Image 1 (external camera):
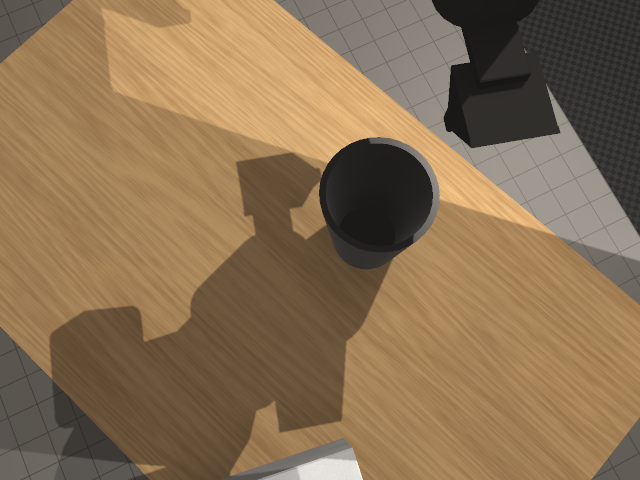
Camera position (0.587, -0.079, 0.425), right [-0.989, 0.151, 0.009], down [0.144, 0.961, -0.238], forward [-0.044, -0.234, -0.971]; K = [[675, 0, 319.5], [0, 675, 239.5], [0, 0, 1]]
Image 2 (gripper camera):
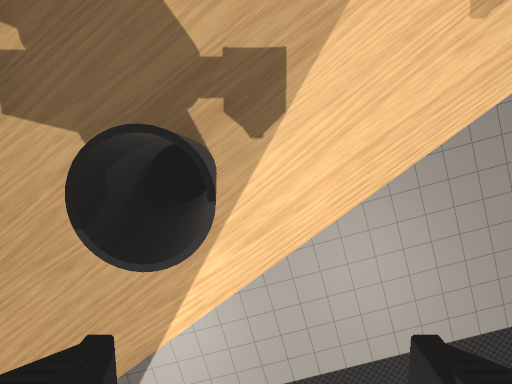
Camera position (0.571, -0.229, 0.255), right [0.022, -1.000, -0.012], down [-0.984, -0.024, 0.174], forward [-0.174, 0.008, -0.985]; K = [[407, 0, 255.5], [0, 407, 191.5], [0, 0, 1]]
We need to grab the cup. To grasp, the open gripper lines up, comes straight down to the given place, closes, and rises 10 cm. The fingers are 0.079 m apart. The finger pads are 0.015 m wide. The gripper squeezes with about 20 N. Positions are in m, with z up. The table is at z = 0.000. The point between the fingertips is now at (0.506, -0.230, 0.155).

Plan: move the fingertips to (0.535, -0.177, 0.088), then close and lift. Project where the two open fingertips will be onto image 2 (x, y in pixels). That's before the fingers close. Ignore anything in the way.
(43, 204) and (230, 204)

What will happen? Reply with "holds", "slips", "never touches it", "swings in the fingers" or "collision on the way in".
holds
